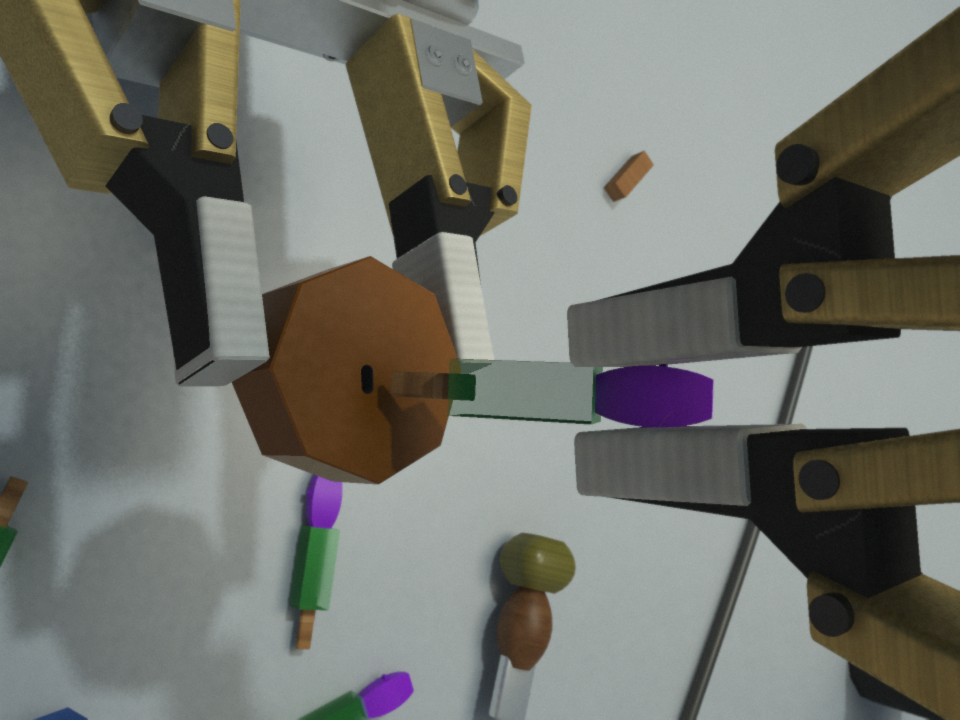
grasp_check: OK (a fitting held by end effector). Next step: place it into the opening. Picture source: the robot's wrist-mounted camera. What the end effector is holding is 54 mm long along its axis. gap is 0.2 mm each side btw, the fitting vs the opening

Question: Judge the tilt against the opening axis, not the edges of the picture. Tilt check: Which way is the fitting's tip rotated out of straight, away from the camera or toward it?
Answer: The tip is rotated 29° toward the camera.

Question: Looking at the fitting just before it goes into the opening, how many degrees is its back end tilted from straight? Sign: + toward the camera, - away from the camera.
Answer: -29°

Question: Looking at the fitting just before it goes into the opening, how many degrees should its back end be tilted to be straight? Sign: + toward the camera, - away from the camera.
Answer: +29°

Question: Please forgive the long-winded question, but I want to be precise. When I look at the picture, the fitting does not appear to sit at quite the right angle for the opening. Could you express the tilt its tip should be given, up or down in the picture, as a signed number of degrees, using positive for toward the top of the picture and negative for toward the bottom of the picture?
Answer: -8°

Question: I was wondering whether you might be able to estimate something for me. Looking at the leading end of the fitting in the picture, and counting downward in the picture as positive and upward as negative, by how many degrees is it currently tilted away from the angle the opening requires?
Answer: -8°

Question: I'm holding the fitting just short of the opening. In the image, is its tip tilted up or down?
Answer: Up

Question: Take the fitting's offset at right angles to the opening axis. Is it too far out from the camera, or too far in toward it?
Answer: Too far out from the camera, 3 mm.

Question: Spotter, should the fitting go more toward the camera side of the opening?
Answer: Yes

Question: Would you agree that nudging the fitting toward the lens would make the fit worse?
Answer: No

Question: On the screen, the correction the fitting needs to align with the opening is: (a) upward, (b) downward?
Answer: (a) upward

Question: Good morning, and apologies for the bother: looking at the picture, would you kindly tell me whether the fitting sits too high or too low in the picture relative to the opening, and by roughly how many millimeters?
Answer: Too low, by 1 mm

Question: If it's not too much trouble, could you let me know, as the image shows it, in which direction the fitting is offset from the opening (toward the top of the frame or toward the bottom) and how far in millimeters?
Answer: Toward the bottom of the frame, 1 mm
